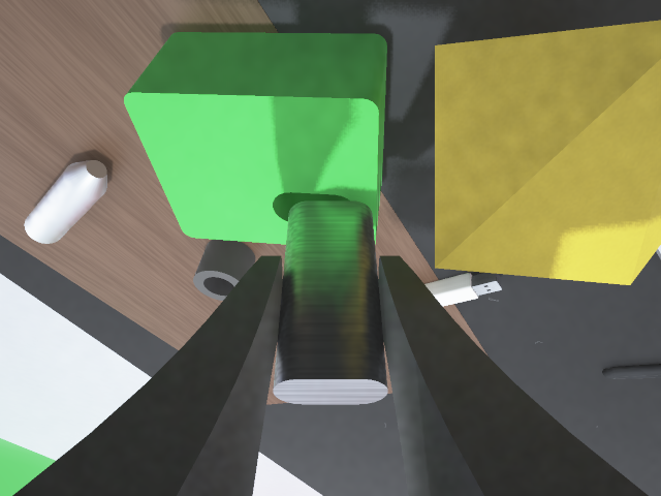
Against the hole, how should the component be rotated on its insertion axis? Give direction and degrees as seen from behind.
Anticlockwise 3°
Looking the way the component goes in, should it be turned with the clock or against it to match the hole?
Against it
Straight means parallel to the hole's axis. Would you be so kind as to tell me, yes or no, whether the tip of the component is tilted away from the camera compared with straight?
Yes
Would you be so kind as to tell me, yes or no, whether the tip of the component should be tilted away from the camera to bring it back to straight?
No
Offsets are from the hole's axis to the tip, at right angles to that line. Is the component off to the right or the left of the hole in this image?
The right
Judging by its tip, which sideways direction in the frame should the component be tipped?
Right
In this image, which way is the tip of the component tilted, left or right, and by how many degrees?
Left, 8 degrees
